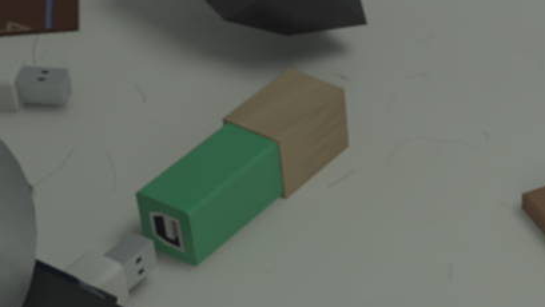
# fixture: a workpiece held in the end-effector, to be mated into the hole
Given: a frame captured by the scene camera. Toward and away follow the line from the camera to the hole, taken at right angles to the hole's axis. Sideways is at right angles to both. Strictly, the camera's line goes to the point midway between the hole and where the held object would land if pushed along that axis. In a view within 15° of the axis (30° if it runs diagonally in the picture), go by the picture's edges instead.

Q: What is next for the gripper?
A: It's lined up and straight, so guide it straight in.
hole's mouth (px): [166, 229]
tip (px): [144, 247]
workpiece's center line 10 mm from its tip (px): [115, 270]
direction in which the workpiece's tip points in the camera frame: [0.48, -0.59, 0.66]
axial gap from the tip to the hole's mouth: 8.0 mm
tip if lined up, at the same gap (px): [144, 247]
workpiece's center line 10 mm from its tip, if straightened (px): [115, 270]
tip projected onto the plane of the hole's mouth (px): [166, 229]
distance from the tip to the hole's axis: 0.1 mm
